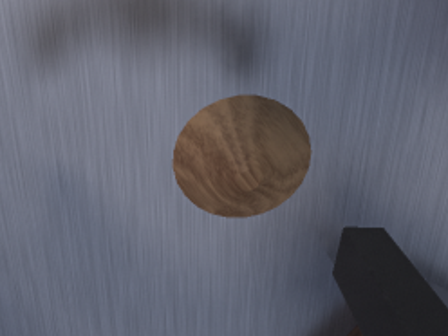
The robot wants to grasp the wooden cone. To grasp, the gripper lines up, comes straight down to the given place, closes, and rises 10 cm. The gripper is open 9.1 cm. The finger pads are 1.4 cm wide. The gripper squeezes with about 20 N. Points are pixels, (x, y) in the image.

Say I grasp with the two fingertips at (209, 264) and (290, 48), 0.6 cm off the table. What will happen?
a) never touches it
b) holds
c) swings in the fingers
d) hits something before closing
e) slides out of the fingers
e
